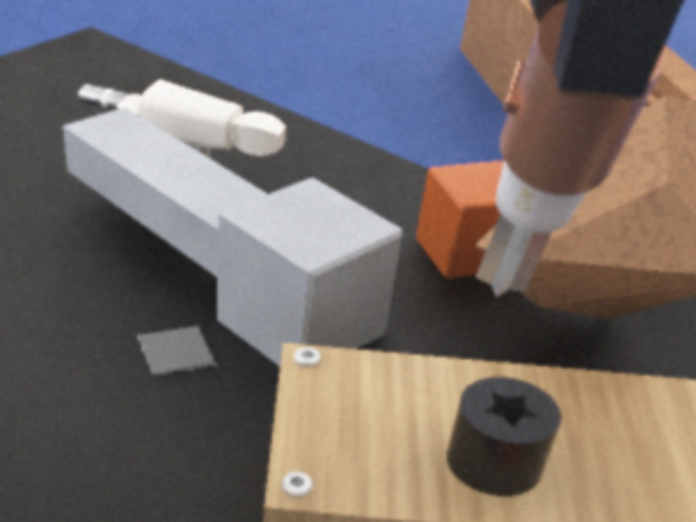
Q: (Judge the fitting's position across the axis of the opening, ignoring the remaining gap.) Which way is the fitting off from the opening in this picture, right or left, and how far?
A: Left, 7.4 mm
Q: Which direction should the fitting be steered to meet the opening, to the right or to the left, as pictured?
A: It should be steered to the right.
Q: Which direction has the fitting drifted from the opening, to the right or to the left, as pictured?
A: It has drifted to the left.
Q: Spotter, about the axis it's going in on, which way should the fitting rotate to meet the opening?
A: Counterclockwise
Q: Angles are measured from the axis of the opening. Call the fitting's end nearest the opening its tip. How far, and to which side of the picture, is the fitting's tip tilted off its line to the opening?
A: 6° to the left
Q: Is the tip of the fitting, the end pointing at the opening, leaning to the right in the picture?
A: No
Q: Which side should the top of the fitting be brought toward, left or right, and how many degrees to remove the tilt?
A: Left, 6°
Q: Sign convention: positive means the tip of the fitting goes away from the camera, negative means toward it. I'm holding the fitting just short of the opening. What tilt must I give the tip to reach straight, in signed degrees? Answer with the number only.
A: -14
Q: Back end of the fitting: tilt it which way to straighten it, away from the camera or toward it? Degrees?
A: Away from the camera, 14°
